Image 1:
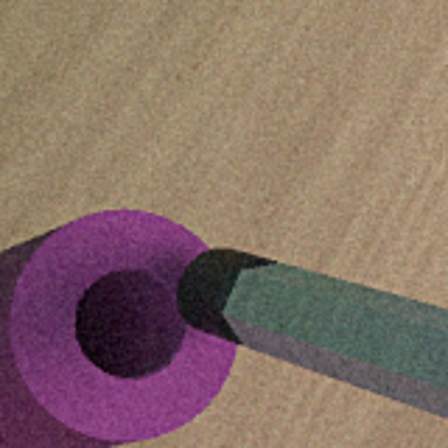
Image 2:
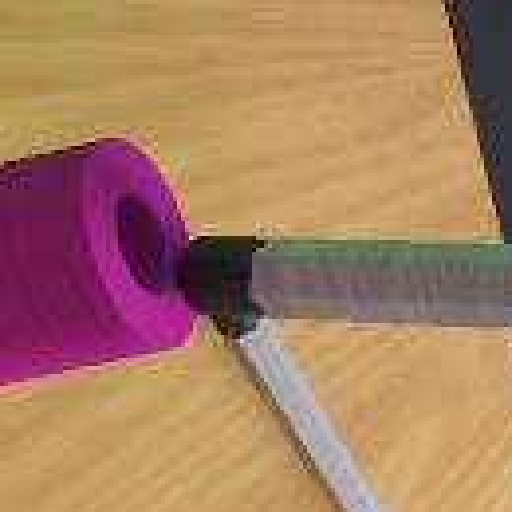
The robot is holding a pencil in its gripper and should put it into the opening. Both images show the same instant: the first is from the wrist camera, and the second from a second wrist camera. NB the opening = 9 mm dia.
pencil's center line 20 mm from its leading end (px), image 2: [380, 282]
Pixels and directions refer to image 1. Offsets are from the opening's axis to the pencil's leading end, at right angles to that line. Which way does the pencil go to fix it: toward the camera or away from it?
Toward the camera, 7.2 mm.
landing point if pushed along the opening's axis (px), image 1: [206, 290]
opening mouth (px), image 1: [130, 323]
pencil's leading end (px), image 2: [195, 275]
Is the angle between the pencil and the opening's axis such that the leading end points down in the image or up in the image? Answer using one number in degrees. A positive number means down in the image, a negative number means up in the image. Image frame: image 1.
-18
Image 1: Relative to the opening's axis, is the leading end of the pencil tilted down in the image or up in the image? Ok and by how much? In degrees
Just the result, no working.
18° up
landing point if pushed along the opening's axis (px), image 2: [185, 277]
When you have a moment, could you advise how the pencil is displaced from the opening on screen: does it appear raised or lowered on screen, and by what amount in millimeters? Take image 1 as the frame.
Raised, 0.7 mm
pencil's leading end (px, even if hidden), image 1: [212, 288]
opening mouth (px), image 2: [144, 244]
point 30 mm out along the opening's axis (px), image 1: [329, 260]
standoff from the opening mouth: 1.0 mm
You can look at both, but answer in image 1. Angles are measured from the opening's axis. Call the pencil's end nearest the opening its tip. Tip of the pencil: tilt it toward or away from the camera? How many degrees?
Toward, 4°
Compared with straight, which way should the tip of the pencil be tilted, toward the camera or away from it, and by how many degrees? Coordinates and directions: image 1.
Toward the camera, 4°
